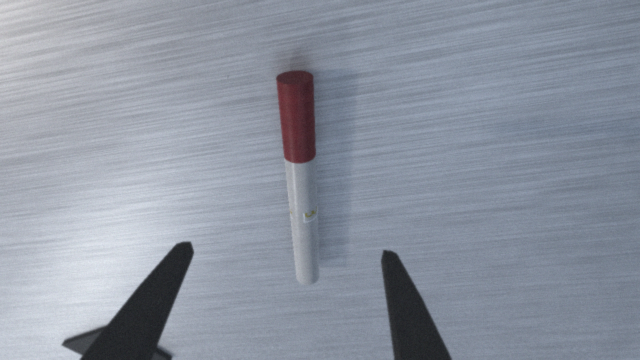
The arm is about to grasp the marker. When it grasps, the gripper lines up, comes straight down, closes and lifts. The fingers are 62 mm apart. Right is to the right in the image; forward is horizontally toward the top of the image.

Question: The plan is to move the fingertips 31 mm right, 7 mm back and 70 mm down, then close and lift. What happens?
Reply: A finger hits the marker on the way in.

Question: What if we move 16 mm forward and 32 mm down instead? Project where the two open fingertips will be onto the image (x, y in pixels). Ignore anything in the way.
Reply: [210, 152] and [376, 159]

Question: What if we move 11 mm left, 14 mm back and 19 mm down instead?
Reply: [189, 233] and [345, 240]

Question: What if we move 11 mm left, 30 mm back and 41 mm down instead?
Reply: [212, 222] and [342, 227]

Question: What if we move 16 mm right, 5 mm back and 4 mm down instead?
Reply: [245, 250] and [425, 258]

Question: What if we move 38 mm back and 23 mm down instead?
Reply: [229, 262] and [366, 268]

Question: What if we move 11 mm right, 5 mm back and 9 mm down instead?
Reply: [234, 237] and [408, 245]

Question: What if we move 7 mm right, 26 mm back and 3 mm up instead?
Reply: [226, 300] and [395, 307]
